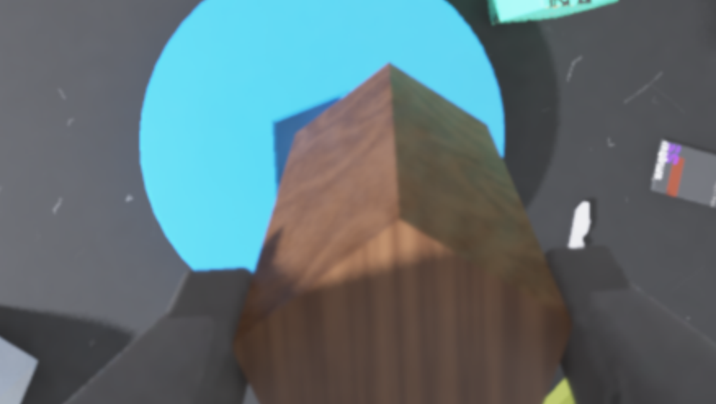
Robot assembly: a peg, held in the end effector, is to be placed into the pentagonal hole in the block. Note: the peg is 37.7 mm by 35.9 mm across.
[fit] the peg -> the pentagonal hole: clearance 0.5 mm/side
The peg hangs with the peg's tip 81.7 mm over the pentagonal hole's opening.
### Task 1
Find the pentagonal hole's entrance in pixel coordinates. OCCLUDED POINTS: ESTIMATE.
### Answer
(332, 158)
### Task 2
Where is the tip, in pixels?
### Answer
(393, 158)
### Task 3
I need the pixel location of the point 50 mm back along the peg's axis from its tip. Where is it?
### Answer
(401, 296)
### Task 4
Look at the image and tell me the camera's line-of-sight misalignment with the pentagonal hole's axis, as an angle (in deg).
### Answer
8 deg
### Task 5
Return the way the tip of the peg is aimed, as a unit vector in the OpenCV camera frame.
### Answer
[-0.06, -0.24, 0.97]
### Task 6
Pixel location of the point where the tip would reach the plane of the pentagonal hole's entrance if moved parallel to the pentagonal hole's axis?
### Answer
(339, 137)
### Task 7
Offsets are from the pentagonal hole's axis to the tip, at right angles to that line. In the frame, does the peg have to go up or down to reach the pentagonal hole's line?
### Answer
It has to go down in the frame.
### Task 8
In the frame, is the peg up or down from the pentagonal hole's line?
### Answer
It's up from the line in the frame.
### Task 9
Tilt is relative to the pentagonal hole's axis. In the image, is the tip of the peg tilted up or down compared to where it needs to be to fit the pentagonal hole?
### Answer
up
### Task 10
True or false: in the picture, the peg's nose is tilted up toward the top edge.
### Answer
True
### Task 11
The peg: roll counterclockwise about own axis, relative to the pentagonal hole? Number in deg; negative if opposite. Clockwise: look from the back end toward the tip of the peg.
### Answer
19
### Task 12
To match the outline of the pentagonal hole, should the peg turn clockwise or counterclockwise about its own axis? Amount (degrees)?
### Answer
clockwise, 19 deg
